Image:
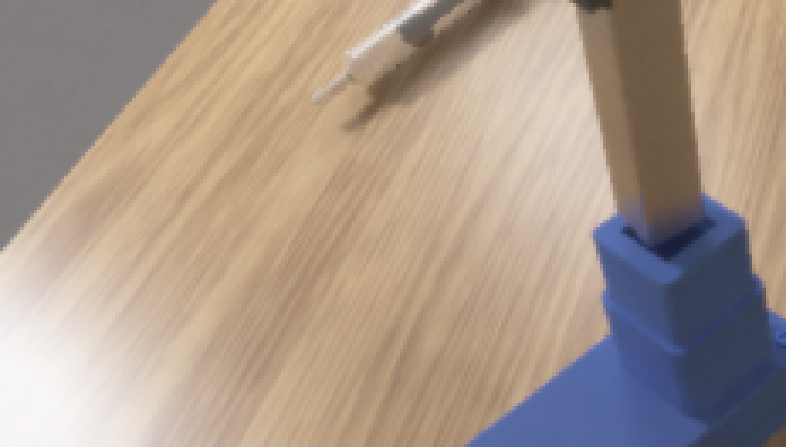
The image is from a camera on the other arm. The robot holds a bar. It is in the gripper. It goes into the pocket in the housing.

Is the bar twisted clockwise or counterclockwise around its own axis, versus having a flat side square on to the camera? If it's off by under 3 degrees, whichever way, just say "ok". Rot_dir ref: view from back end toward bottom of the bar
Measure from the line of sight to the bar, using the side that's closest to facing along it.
counterclockwise
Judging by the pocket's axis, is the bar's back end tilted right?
yes
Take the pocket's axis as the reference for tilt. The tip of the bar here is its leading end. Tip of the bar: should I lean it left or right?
Right.
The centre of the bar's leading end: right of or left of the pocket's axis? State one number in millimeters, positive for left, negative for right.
1
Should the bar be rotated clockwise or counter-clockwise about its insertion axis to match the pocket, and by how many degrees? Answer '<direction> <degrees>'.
counter-clockwise 10.0
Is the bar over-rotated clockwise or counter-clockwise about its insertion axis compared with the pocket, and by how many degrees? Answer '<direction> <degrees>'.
clockwise 10.0
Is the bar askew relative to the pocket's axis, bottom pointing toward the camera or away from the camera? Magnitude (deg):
away, 3.7 degrees
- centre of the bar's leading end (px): (660, 212)
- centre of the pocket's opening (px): (668, 227)
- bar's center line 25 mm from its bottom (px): (647, 129)
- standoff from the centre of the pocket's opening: 3 mm
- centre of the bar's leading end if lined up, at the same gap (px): (666, 216)
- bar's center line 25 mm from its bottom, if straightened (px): (641, 124)
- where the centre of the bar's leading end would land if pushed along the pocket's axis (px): (663, 224)
